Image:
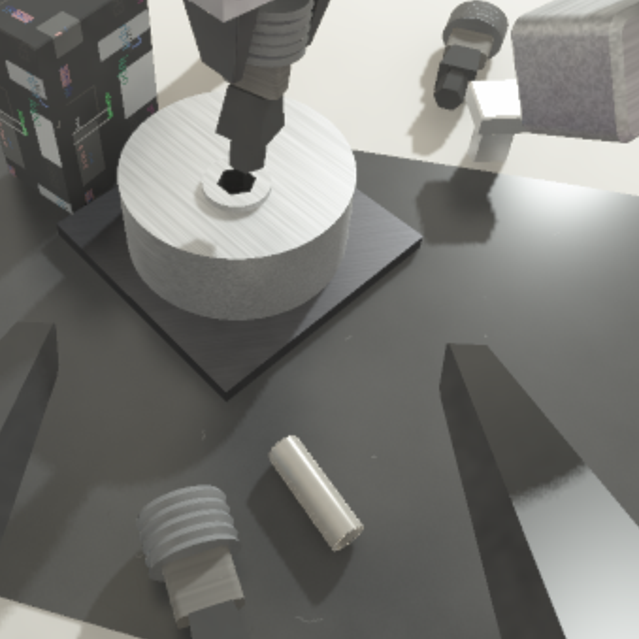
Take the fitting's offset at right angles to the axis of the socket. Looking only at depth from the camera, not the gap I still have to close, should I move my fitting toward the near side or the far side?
Toward the far side.

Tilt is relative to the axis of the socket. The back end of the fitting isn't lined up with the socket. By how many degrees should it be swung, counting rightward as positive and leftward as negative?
-5°

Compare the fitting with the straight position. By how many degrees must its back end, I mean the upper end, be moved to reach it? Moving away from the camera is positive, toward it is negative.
-3°

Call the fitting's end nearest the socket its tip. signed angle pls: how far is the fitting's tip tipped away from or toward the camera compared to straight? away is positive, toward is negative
-3°

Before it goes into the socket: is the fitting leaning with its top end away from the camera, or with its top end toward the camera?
away

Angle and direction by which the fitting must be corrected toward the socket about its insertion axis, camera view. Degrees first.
17° clockwise

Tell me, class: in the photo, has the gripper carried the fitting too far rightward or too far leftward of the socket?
It has carried it too far rightward.

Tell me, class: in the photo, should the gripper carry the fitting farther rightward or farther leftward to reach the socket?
It should carry it farther leftward.
